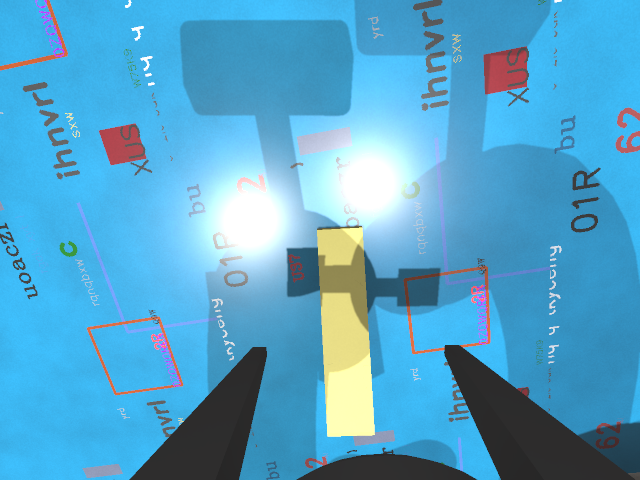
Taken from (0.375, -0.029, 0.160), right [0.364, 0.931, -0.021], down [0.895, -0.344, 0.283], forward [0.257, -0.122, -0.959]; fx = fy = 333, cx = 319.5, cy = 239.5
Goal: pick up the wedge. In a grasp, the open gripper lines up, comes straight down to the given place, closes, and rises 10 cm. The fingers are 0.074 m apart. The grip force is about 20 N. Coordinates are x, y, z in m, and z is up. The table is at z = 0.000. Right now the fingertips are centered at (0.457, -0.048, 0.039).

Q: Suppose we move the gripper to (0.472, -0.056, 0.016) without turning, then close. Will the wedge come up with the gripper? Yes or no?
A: Yes

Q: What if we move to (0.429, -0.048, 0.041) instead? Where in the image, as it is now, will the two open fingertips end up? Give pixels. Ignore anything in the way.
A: (237, 296) and (426, 293)

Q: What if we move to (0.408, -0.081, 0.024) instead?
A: (159, 261) and (328, 258)
